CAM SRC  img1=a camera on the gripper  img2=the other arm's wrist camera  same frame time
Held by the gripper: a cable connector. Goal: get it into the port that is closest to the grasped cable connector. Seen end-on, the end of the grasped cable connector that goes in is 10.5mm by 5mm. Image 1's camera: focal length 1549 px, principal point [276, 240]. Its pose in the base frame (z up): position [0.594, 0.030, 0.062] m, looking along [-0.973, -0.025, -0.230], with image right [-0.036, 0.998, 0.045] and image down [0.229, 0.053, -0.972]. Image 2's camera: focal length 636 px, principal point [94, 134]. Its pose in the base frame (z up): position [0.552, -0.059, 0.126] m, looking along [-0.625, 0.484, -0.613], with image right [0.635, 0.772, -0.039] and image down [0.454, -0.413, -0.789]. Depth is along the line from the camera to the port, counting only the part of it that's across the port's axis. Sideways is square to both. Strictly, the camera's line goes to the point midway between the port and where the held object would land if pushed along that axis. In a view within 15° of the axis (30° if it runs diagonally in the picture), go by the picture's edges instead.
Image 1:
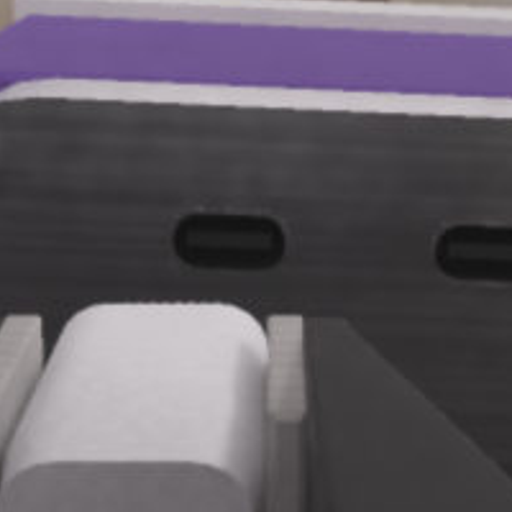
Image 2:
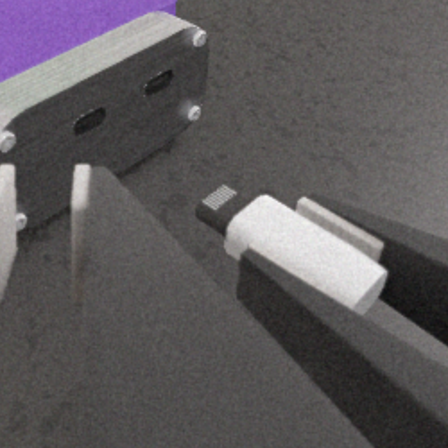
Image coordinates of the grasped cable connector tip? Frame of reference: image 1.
[173, 335]
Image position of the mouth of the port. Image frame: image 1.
[229, 242]
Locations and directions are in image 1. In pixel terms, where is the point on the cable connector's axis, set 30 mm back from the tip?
[136, 499]
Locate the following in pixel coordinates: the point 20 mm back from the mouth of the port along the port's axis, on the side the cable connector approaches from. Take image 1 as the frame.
[222, 295]
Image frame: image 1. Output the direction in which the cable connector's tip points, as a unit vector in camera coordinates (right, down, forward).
[0.00, -0.23, 0.97]
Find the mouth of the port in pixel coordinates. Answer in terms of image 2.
[90, 121]
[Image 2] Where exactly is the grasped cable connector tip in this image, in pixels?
[210, 200]
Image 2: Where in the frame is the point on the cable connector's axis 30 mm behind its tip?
[335, 281]
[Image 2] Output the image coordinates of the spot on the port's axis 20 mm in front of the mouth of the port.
[144, 156]
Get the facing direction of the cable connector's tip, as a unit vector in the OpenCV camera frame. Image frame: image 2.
[-0.66, -0.44, 0.61]
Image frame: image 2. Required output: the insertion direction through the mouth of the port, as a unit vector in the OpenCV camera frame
[-0.66, -0.44, 0.61]
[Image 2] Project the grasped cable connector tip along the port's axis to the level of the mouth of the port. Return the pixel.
[81, 116]
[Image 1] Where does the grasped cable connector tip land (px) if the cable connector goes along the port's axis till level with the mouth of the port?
[201, 209]
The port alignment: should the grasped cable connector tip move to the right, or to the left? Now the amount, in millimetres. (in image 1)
right, 2.7 mm
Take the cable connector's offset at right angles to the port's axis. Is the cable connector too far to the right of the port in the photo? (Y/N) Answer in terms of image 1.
N
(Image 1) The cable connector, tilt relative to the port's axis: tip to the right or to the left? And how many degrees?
0 degrees
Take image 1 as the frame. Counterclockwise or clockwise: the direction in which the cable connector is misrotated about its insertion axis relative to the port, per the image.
counterclockwise
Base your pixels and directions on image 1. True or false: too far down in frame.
False
